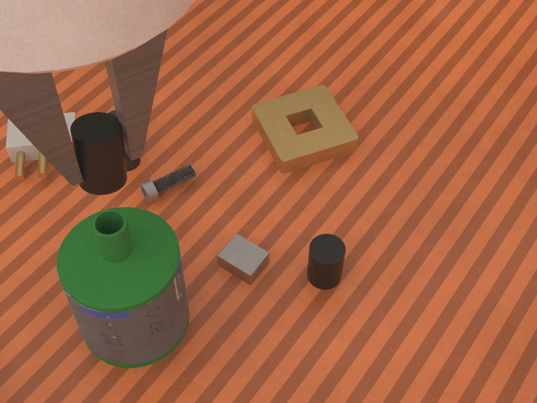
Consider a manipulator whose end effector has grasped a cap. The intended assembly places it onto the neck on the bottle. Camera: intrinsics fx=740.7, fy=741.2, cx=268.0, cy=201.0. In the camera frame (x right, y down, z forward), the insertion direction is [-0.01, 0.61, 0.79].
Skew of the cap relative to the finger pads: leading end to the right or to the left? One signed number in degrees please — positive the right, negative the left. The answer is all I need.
-7

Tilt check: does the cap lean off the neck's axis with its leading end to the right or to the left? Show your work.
Leading end at [102, 179]
20 mm back along its center line: [97, 135]
If it were straight, that would be at [92, 141]
The difference has a component of 6.1 px to the right
At about 3.0 px/mm, that's 6.1 / 3.0 = 2.0 mm
Its tail end leans asin(2.0 / 20) = 6° that way, so its leading end points to the left
So: Left

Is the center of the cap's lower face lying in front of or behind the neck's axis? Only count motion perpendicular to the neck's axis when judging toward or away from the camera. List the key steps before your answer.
Leading end at [102, 179], neck at [109, 222]
Gap along the axis ≈ 30.4 mm
Pushed straight on, it lands at [116, 228]
Its miss has a component of 7.5 px toward the viewer
Scale that way ≈ 2.02 px/mm
Offset = 7.5 / 2.02 = 3.7 mm
So: In front

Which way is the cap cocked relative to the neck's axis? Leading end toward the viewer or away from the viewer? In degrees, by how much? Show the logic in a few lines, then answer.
If it were straight, the cap would be seen about 41° from end-on
It's seen about 49° from end-on
Its tail end leans 49 - 41 = 8° away from the viewer, so its leading end points toward the viewer
So: Toward, 8°

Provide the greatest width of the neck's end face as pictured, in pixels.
36 px

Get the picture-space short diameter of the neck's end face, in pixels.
27 px

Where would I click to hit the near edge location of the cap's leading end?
[107, 194]

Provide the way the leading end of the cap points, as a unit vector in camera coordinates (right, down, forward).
[-0.06, 0.73, 0.68]

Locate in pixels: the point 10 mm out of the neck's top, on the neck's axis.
[105, 207]
